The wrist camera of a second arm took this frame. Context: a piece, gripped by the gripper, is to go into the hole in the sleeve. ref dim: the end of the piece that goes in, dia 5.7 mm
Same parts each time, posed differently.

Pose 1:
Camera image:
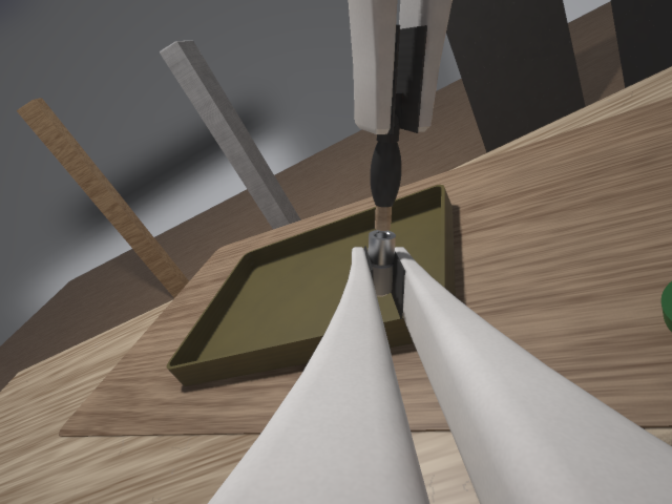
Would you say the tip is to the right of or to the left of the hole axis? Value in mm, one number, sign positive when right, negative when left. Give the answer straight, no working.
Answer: 0.0

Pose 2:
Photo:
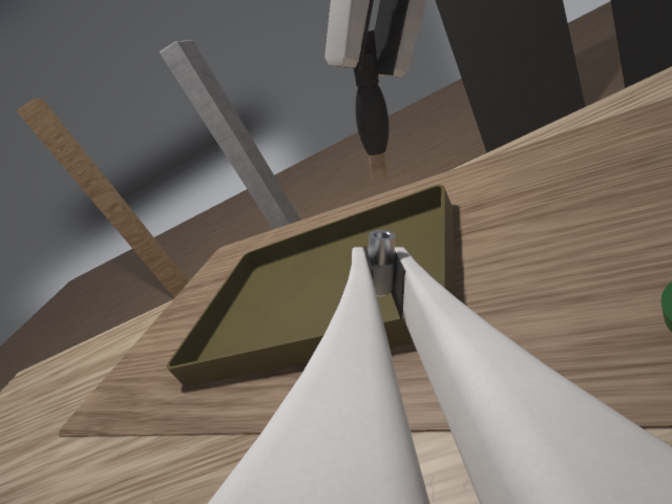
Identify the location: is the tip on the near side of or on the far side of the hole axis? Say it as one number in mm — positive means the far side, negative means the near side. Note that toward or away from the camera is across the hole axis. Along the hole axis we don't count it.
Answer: 4.3
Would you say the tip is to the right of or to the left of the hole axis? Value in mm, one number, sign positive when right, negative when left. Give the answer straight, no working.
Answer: -2.0

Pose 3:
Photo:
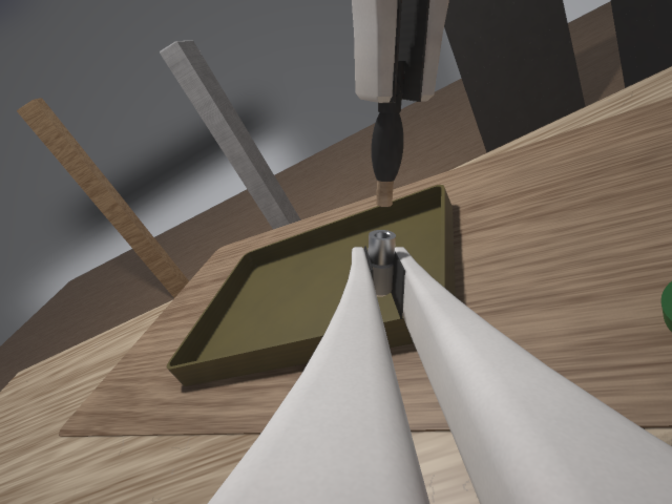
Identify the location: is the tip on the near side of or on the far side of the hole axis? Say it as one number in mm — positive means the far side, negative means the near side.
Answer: 0.0
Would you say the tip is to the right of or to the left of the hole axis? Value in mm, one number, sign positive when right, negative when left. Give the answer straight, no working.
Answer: 0.0

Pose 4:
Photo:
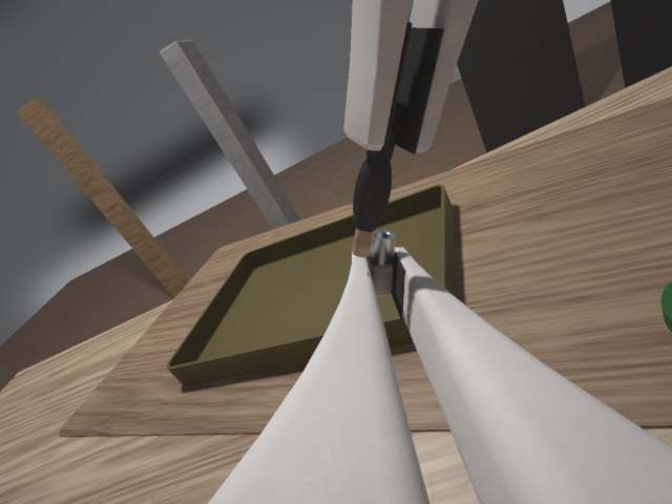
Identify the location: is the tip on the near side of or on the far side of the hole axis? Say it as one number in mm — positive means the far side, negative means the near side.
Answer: -21.6
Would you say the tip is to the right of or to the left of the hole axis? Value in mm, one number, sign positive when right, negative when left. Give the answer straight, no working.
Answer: -7.0

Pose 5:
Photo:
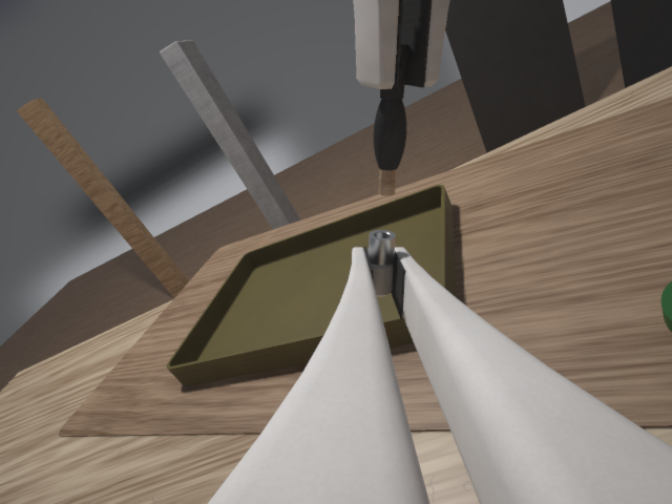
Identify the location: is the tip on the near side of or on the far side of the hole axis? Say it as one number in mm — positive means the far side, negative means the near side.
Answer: -1.0
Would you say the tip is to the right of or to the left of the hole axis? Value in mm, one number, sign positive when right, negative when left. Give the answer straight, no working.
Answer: 0.7

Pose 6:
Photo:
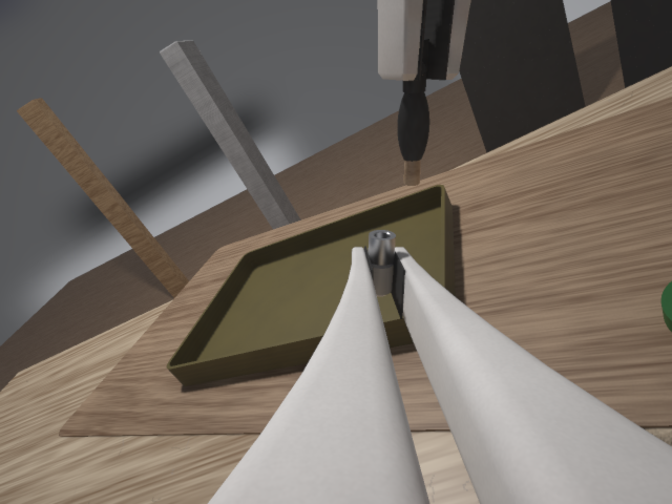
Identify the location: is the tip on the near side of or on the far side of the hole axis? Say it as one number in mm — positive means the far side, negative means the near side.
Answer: 7.2
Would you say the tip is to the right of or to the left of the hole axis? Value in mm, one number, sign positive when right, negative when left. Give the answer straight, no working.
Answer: 9.2

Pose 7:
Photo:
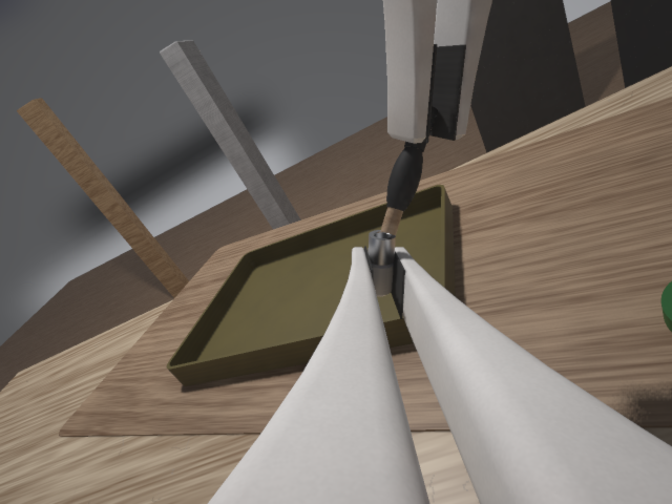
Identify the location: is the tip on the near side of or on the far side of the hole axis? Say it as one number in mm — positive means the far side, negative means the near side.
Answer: -1.5
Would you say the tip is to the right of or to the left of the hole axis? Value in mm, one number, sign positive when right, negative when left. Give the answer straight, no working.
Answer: 2.0

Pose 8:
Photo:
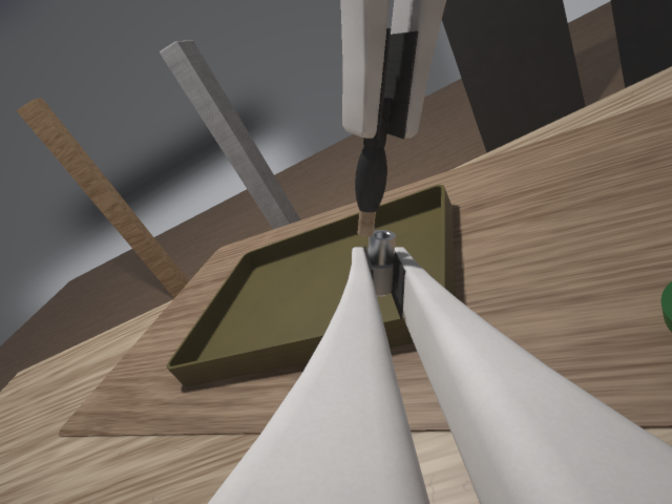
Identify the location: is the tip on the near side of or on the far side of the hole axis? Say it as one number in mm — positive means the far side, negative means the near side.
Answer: -3.4
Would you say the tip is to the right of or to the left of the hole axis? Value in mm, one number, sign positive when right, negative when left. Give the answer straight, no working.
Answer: -6.0
